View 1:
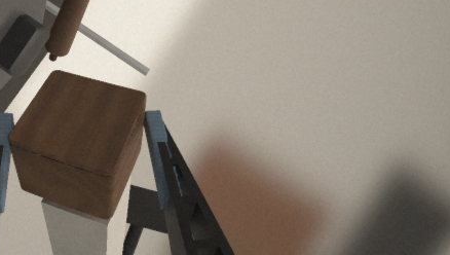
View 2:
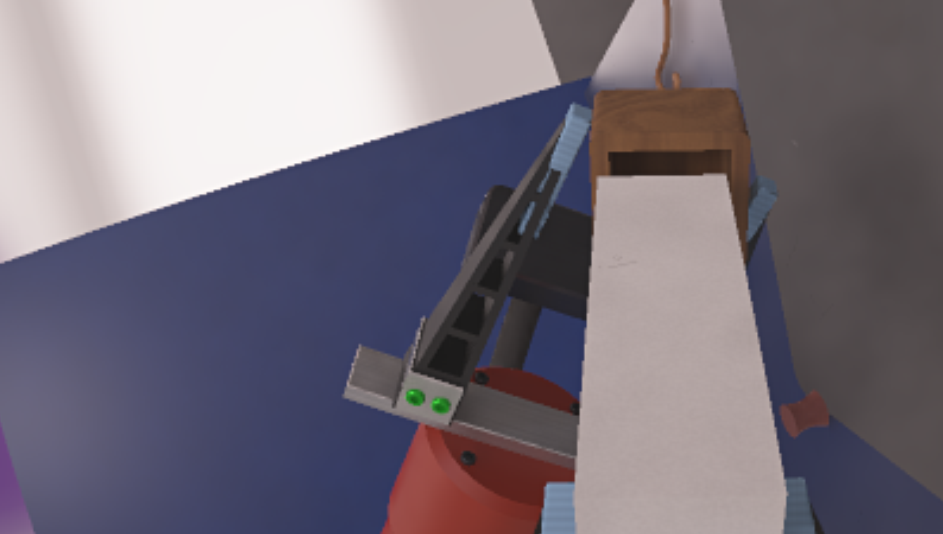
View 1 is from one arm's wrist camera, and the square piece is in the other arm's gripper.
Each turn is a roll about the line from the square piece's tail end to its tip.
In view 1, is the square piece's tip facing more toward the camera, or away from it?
toward
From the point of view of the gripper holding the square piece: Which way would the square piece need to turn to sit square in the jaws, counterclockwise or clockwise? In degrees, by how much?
0.0°
